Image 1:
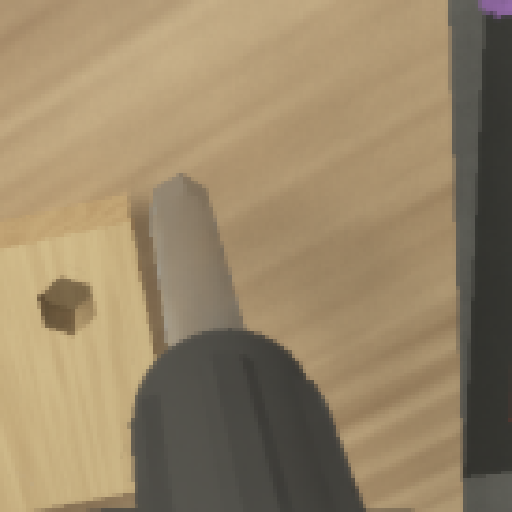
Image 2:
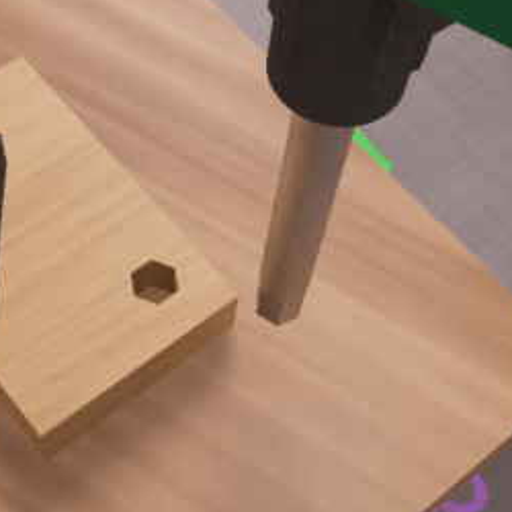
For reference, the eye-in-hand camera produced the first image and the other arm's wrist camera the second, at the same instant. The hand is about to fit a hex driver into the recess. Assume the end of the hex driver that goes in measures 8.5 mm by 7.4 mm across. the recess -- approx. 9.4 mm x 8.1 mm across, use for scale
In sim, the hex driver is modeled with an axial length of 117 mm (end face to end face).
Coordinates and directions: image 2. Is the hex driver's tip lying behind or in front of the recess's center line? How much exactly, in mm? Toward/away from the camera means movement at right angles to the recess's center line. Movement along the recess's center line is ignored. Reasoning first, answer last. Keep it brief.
Image 2: tip at [277, 305], recess at [154, 281]
Image 1: tip at [178, 203], recess at [67, 306]
Let g be the gap along the axis, d the offset away from image 2's camera, and s the offset to the right in image 2
s ≈ 22.1 mm
In image 2 it looks -3.6 mm out along the axis: 0.46 g + 0.88 d - 0.11 s = -3.6
In image 1 it looks -13.8 mm out along the axis: 0.37 g - 0.51 d - 0.78 s = -13.8
Solving: g = 4.3 mm, d = -3.6 mm
Final answer: in front, 3.6 mm

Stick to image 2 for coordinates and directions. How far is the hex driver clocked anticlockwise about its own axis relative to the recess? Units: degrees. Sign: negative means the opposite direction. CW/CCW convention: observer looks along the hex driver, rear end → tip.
-13
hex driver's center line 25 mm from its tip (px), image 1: [192, 268]
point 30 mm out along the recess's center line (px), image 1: [66, 395]
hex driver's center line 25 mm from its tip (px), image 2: [295, 233]
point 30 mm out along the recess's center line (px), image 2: [157, 192]
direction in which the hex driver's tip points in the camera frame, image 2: [-0.05, 0.48, 0.88]
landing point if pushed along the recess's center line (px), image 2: [274, 316]
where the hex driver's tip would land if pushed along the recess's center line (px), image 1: [176, 193]

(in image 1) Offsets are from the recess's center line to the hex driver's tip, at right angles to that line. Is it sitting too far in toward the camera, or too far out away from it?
Too far in toward the camera
